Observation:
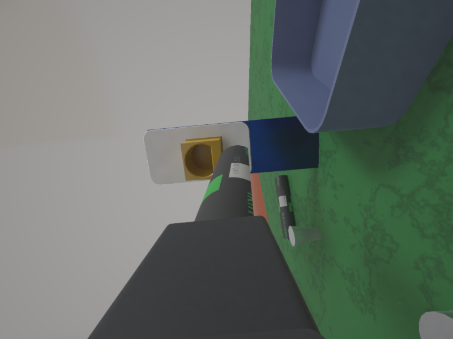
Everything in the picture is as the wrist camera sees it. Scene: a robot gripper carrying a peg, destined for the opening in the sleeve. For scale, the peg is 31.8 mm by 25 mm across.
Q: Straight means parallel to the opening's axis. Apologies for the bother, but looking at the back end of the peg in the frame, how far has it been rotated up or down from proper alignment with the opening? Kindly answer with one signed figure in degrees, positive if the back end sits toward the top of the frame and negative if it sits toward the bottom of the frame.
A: -8.4°
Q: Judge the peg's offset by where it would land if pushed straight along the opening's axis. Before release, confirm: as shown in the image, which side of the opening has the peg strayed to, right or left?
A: Right
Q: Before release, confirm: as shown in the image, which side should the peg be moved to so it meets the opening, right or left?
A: Left
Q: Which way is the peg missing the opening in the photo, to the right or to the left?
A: It's missing it to the right.
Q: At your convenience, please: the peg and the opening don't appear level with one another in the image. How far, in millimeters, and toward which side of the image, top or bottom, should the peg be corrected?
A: Toward the bottom, 5.1 mm
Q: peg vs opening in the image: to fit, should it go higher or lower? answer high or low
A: low
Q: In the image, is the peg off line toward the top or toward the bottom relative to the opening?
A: Toward the top
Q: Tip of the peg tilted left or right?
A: Right
